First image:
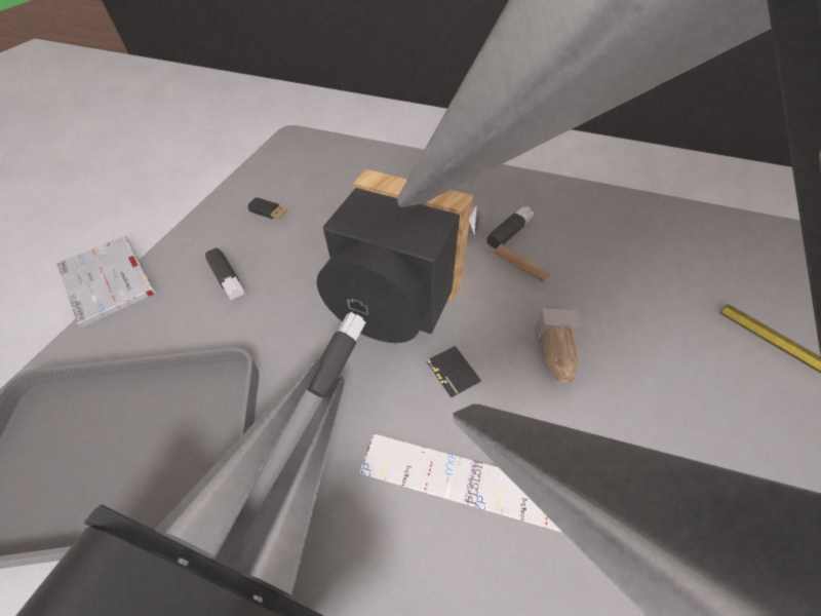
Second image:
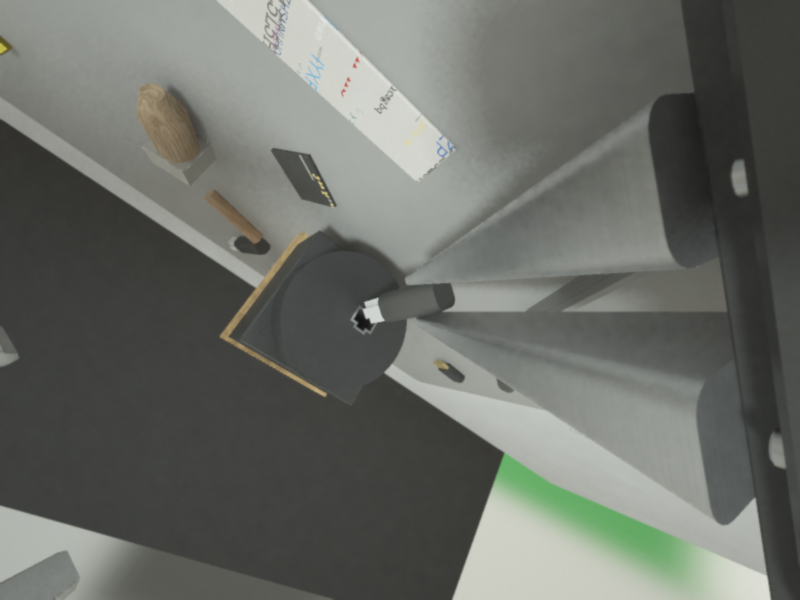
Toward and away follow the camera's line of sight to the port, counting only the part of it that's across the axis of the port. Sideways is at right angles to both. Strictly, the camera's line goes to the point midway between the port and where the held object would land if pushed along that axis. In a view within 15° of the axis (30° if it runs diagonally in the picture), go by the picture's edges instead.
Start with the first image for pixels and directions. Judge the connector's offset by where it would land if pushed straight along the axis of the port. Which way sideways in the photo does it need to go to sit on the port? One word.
left

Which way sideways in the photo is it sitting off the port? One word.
right

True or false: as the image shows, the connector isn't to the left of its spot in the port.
True

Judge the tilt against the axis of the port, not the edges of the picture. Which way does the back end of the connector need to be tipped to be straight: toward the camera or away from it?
The back end needs to be tipped toward the camera.

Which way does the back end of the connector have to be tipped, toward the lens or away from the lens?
Toward the lens

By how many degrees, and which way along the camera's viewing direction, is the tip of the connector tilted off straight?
7° toward the camera

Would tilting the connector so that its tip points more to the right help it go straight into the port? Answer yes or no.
yes

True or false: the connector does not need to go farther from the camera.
True

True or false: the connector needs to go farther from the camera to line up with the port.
False

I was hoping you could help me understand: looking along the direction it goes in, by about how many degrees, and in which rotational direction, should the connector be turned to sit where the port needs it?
39° counterclockwise

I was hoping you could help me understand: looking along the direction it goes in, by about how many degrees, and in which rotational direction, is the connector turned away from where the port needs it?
39° clockwise
